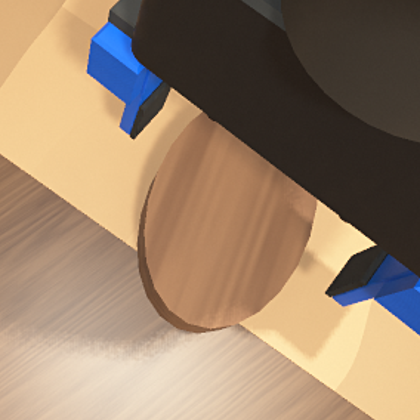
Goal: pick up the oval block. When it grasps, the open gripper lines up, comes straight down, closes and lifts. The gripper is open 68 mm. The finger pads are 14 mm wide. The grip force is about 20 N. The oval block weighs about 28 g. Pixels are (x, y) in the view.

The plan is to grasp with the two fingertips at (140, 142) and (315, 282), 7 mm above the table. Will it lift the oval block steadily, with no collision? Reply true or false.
true
